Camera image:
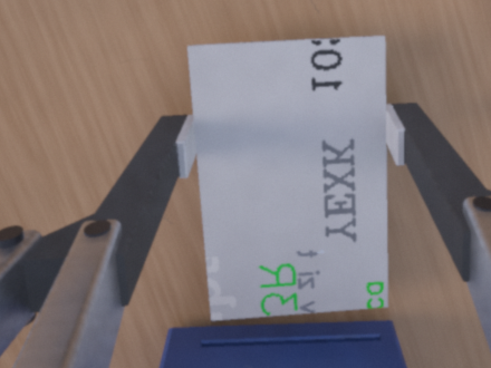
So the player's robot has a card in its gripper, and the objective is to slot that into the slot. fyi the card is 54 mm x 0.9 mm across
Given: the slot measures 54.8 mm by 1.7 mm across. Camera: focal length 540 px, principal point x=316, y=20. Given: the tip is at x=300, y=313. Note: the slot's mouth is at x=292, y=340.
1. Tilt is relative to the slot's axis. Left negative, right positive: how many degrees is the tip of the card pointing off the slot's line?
4°

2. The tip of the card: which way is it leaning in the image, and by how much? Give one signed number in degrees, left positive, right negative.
-4°

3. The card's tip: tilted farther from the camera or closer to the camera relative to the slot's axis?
Farther

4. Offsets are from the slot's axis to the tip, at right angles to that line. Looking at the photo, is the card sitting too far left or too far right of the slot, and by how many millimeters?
Too far right, 2.3 mm

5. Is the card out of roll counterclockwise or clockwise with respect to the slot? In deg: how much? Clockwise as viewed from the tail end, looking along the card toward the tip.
1 deg clockwise

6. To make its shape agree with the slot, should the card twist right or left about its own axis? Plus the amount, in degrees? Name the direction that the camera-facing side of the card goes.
1 deg right
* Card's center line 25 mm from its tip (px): x=296, y=240
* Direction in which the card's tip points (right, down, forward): [0.04, 0.98, 0.20]
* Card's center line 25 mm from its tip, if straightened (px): x=302, y=238
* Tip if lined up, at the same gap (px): x=292, y=313
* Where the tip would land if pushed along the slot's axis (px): x=299, y=340
